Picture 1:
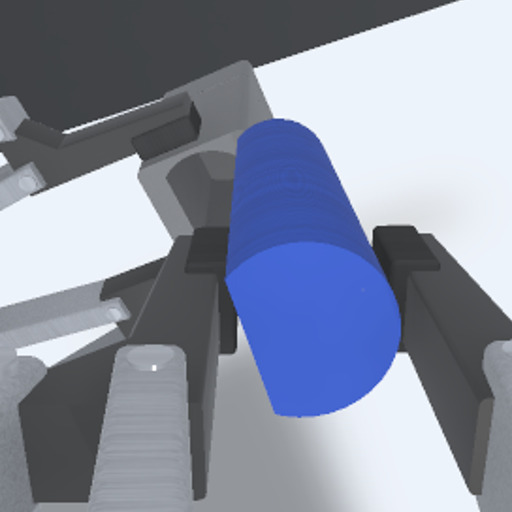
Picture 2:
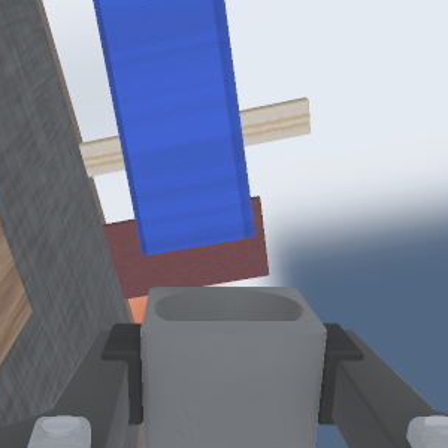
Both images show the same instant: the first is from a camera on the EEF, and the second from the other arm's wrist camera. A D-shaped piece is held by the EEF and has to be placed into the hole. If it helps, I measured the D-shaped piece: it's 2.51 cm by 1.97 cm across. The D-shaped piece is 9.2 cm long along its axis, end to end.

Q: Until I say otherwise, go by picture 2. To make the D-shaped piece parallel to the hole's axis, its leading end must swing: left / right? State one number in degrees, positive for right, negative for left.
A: -10
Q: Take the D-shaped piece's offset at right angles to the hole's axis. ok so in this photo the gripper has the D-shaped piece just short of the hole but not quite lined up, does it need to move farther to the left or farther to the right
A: farther to the right
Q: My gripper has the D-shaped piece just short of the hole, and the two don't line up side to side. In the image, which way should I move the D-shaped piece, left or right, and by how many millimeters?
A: Right, 6.3 mm
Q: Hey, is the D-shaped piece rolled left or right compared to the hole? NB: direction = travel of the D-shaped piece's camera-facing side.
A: Left
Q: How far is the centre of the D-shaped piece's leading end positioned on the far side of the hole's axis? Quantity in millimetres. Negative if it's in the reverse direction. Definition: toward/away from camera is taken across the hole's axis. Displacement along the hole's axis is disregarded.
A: 20.0
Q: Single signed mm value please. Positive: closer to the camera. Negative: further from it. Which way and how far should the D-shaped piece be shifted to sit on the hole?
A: 20.0
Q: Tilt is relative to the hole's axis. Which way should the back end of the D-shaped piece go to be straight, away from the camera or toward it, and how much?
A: Toward the camera, 5 degrees.
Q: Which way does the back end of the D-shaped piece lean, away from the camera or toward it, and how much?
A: Away from the camera, 5 degrees.
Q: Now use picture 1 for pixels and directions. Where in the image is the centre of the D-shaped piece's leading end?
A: (278, 169)
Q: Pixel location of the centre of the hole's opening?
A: (214, 201)
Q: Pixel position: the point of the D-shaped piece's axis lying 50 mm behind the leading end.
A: (287, 232)
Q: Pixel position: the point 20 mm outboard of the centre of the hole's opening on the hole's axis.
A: (210, 238)
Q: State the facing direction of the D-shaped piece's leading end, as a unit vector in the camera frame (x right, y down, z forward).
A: [-0.02, -0.39, 0.92]
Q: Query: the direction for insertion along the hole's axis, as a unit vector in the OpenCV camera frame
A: [-0.01, -0.55, 0.83]
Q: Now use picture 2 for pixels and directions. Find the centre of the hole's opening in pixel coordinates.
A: (227, 307)
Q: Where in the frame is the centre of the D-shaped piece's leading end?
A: (198, 243)
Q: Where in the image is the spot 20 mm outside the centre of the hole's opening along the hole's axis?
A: (231, 198)
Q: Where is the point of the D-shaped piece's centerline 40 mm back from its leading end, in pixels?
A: (165, 39)
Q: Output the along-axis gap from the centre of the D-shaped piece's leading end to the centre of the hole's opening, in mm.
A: 8.5 mm
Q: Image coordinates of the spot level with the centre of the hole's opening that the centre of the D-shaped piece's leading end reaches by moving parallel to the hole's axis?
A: (197, 281)
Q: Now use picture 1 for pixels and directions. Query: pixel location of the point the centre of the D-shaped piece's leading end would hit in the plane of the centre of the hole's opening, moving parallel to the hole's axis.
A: (277, 156)
